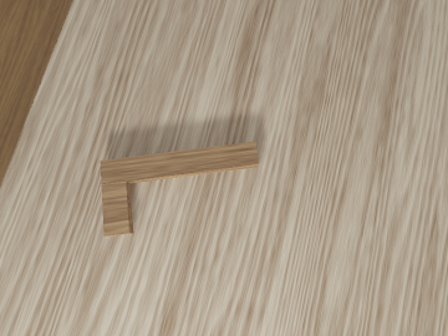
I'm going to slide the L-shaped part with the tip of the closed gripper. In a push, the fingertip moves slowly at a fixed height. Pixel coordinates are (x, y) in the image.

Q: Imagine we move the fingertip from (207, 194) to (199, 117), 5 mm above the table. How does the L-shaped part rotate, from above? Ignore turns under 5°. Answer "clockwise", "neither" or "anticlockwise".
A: anticlockwise
